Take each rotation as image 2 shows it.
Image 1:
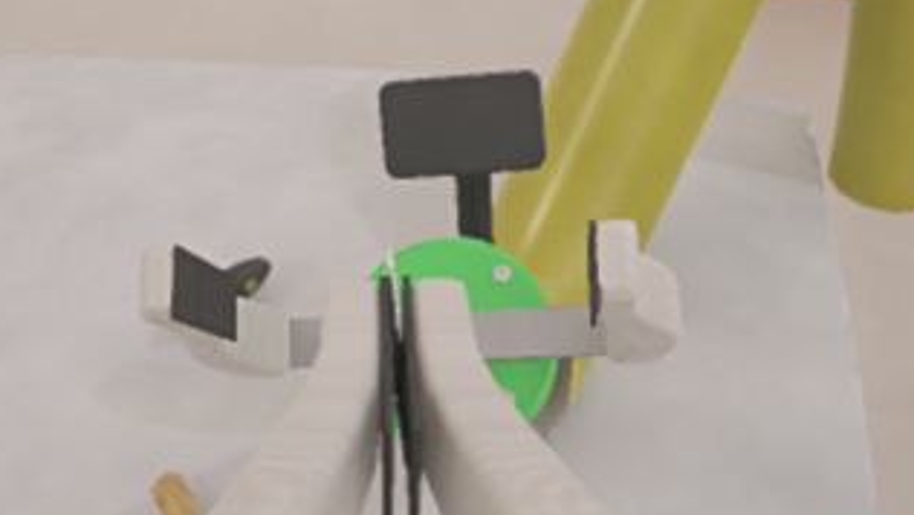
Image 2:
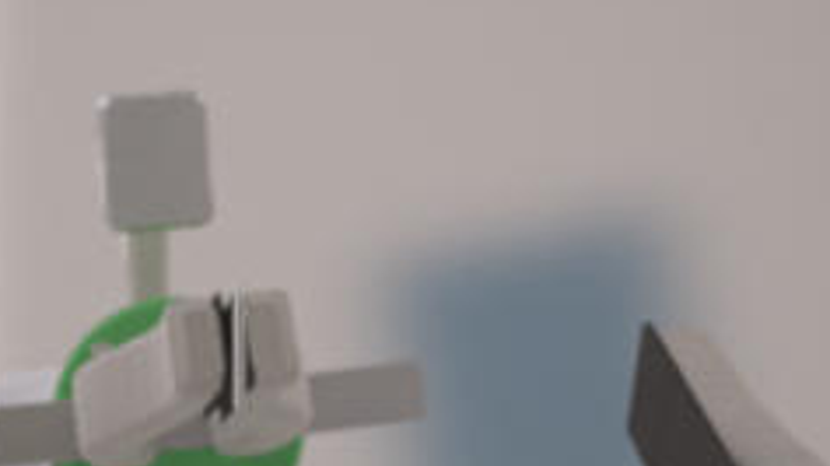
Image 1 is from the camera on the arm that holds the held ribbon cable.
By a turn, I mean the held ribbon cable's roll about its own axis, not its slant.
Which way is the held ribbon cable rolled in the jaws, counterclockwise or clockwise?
Clockwise
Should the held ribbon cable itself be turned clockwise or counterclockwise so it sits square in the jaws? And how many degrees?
Counterclockwise, 7 degrees
